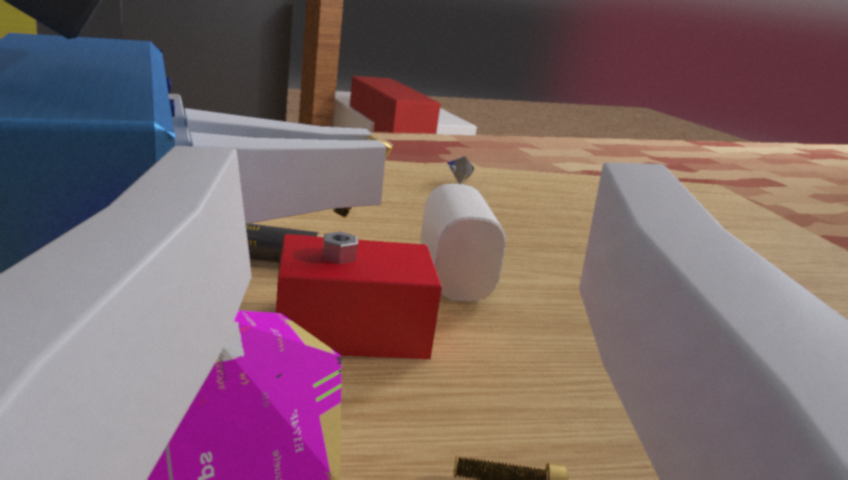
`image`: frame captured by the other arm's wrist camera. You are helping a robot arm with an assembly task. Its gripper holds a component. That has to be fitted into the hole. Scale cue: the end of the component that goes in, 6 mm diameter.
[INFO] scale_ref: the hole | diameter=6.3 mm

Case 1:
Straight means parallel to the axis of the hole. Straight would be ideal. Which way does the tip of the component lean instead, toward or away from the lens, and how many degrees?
Toward the lens, 12°
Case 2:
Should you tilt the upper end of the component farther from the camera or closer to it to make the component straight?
closer
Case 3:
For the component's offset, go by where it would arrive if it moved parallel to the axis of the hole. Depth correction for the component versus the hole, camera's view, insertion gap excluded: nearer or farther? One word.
nearer
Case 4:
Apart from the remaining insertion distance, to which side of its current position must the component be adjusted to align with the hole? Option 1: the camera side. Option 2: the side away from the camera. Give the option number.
1
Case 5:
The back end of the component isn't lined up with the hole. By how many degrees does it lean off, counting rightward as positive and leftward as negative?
+24°
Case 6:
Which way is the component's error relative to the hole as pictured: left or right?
Left
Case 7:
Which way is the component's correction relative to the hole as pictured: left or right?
Right
